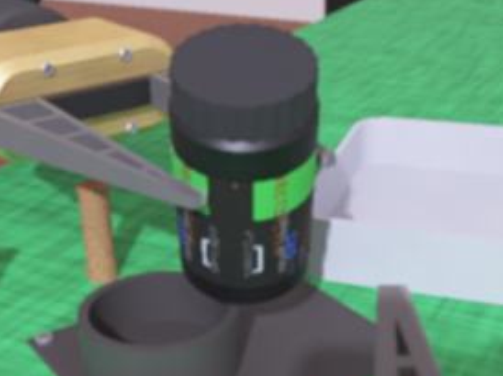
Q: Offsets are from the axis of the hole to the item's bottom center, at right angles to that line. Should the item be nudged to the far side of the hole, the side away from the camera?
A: No

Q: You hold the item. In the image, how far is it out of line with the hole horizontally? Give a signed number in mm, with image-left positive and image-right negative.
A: -30.5 mm

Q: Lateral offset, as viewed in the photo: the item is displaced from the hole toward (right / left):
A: Right

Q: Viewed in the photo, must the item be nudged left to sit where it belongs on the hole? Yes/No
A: Yes

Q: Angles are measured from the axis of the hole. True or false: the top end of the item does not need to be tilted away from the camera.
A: False
